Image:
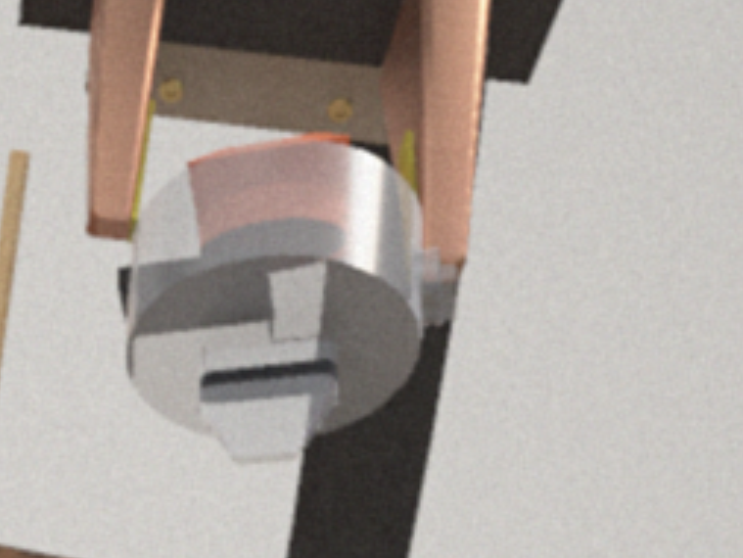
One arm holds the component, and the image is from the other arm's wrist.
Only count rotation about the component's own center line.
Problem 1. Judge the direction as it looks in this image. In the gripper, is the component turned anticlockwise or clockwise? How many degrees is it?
anticlockwise, 19°
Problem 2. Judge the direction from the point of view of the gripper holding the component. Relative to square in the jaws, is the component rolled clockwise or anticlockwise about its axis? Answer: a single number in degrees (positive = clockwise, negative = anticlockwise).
19
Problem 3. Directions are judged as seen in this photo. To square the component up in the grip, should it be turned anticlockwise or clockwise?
clockwise
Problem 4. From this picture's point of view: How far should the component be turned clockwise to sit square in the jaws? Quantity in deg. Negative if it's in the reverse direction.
19
